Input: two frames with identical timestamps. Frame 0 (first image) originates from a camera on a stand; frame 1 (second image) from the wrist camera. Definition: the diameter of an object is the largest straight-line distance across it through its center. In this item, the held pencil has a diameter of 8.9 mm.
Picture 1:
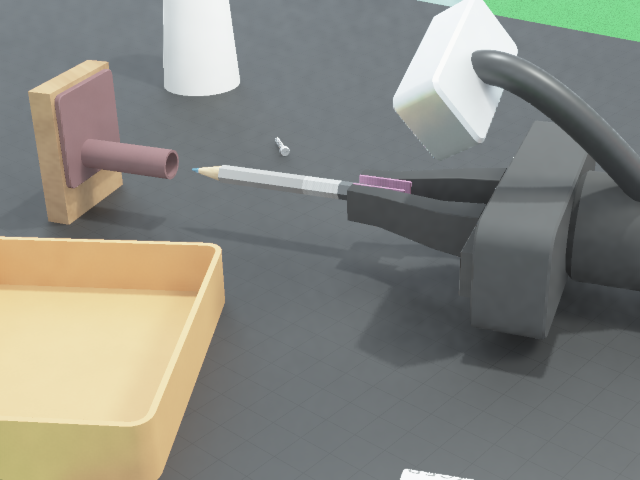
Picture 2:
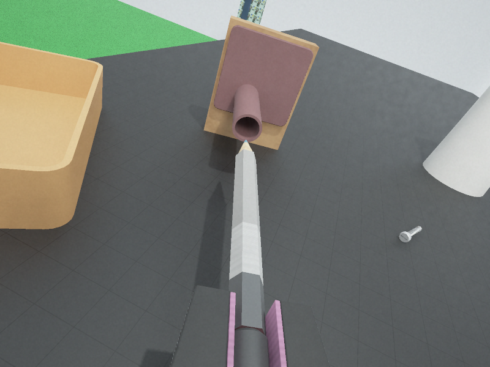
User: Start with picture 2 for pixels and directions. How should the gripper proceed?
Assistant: It's lined up and straight, so push it straight in.
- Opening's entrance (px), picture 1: (171, 164)
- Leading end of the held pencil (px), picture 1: (192, 169)
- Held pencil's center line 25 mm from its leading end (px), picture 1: (237, 175)
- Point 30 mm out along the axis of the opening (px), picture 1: (225, 172)
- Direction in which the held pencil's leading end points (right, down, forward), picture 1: [-0.93, -0.15, 0.33]
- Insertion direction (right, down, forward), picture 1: [-0.93, -0.15, 0.33]
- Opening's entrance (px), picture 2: (247, 128)
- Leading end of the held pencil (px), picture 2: (245, 140)
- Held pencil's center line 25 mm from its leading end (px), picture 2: (245, 169)
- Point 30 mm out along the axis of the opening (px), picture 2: (247, 158)
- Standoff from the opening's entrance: 0.0118 m
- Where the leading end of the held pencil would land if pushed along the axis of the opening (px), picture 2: (245, 130)
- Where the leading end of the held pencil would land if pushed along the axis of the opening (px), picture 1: (171, 166)
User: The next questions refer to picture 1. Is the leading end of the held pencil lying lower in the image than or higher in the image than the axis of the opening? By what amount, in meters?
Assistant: Lower, 0.0010 m
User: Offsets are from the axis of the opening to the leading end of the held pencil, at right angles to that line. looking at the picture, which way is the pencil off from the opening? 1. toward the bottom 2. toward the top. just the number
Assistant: 1
